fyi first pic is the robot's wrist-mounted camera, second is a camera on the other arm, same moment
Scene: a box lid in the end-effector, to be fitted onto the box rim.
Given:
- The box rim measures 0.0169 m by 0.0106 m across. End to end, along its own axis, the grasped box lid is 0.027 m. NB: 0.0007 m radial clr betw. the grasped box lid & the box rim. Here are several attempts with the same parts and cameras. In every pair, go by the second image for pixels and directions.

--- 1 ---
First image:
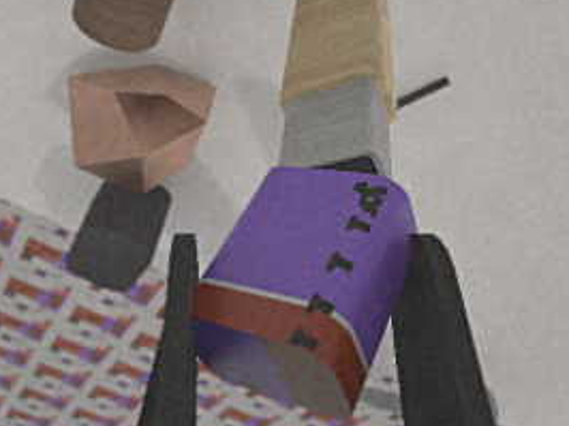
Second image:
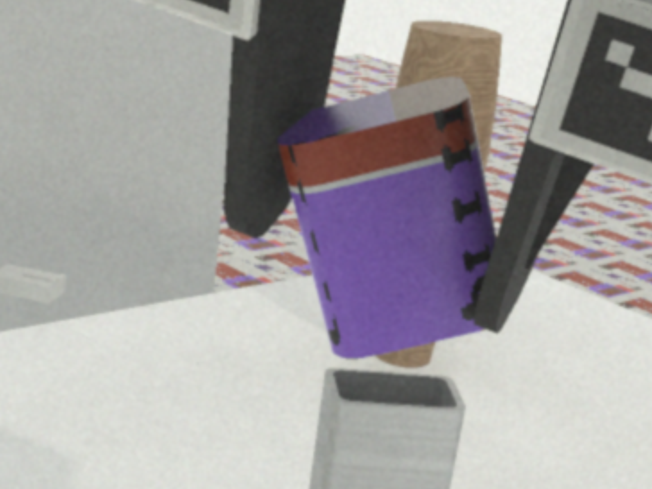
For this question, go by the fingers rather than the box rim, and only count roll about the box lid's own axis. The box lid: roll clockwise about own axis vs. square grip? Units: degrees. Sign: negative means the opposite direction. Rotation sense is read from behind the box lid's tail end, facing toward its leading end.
-23

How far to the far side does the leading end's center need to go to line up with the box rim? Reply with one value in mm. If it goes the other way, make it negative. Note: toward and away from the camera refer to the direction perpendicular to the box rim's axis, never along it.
-3.2

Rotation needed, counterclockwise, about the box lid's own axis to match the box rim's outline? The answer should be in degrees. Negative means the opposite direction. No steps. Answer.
6

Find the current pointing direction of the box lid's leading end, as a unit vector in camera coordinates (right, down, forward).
[0.25, 0.87, 0.43]

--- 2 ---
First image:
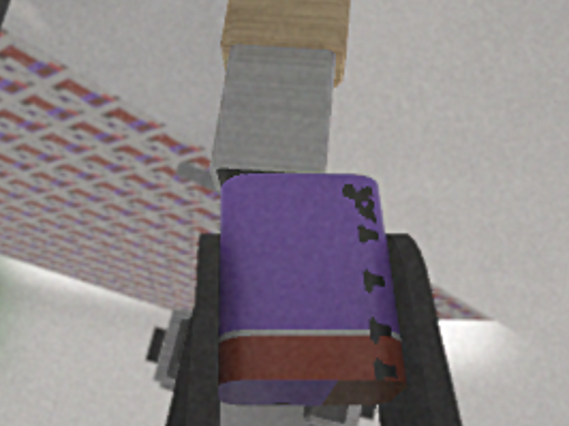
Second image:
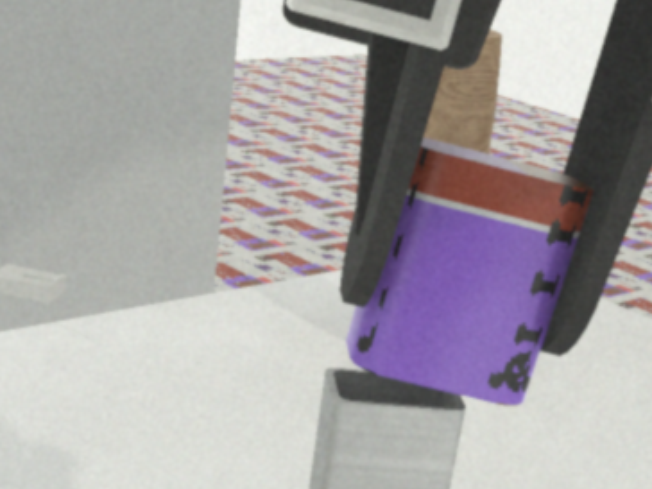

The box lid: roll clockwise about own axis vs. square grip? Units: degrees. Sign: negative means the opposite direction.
0

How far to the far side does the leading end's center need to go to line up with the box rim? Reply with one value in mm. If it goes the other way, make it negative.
-1.7

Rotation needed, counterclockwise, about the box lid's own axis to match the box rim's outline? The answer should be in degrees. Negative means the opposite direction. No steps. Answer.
5

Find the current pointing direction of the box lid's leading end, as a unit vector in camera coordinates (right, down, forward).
[-0.25, 0.92, 0.31]

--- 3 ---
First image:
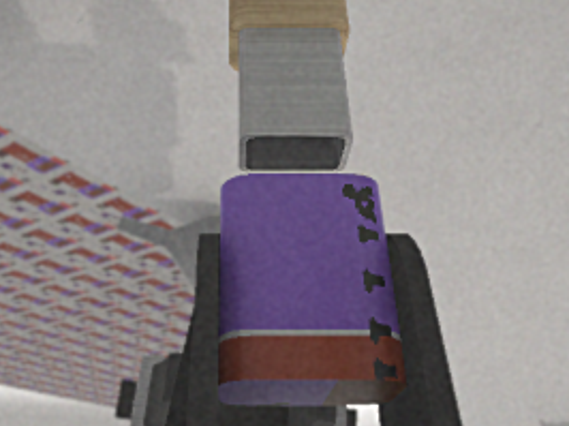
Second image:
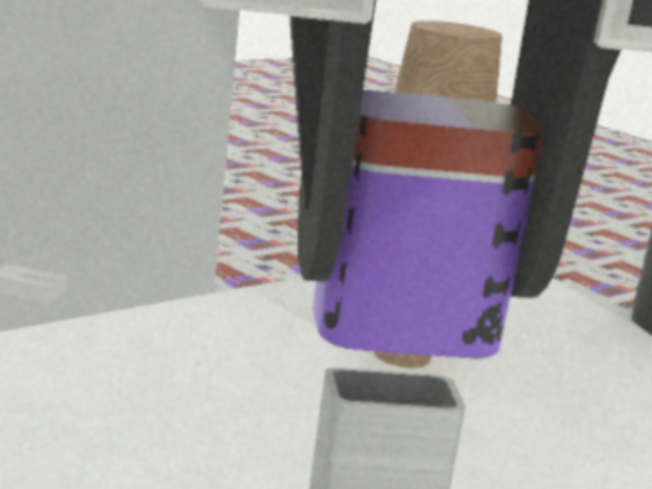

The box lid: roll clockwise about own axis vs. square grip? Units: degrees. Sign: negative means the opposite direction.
0

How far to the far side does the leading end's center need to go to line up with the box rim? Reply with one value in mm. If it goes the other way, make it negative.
0.0

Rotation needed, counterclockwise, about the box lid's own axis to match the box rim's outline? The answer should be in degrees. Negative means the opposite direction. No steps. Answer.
0

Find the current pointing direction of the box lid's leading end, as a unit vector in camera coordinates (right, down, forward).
[-0.11, 0.89, 0.44]

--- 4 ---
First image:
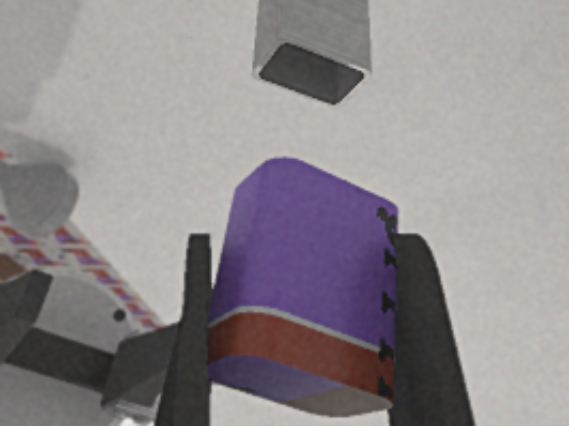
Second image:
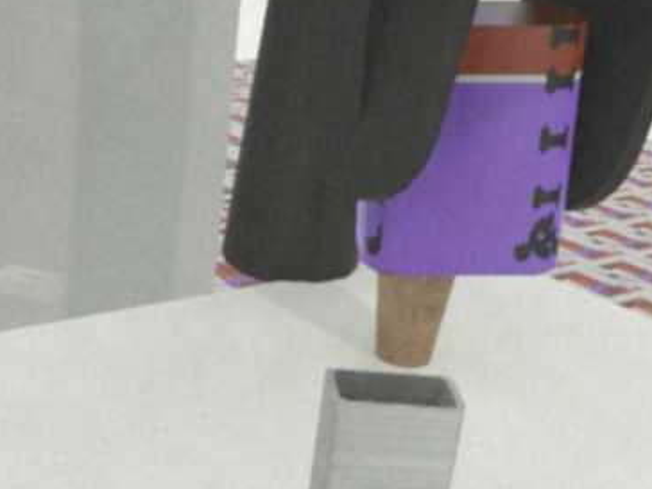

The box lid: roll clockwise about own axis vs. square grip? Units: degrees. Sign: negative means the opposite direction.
27

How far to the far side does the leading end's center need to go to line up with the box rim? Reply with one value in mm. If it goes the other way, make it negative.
3.3

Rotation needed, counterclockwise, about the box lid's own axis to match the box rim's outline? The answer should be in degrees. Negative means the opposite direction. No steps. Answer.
2

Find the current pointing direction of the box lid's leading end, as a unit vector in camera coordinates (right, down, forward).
[-0.01, 0.89, 0.46]

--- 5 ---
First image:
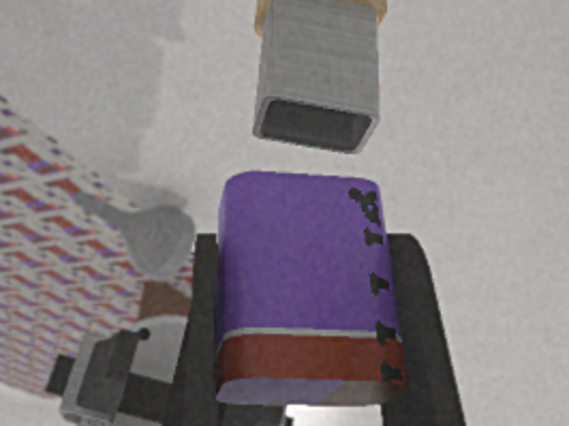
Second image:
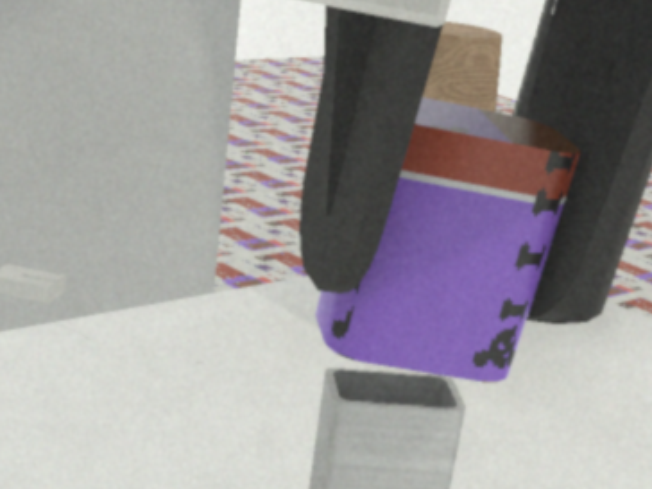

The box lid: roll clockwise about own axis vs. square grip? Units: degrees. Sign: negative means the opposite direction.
8

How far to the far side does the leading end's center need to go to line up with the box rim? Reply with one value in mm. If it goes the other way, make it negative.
6.7

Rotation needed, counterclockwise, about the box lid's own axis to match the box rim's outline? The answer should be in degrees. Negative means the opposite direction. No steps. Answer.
-1

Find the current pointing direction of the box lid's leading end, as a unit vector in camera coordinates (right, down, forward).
[-0.21, 0.88, 0.43]

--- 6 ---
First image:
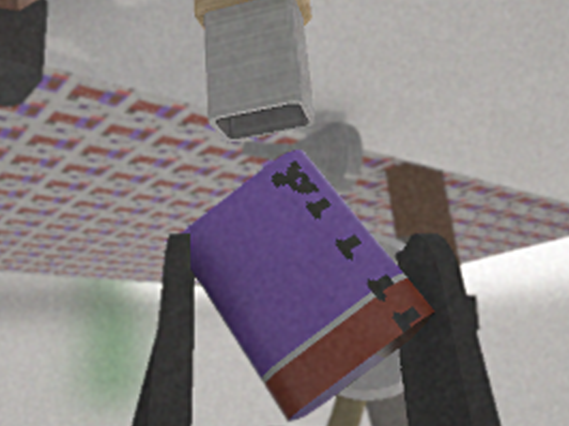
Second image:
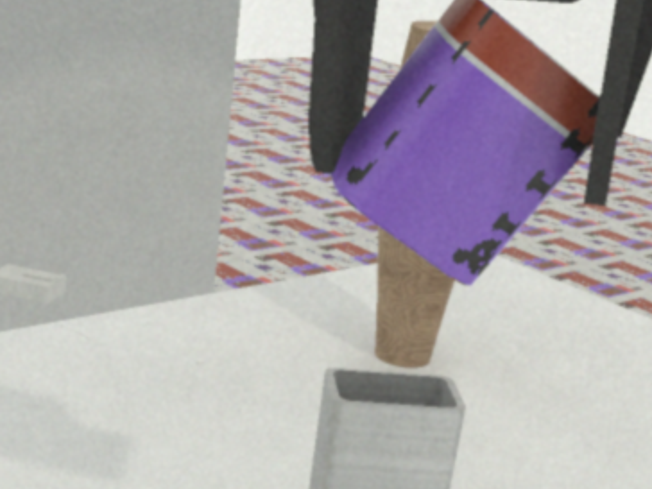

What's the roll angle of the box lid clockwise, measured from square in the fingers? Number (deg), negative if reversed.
-21

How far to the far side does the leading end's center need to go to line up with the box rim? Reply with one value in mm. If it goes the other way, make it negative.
-10.0

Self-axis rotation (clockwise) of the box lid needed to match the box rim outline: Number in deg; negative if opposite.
-1

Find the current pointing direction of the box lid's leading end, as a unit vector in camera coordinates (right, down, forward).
[-0.59, 0.72, 0.36]
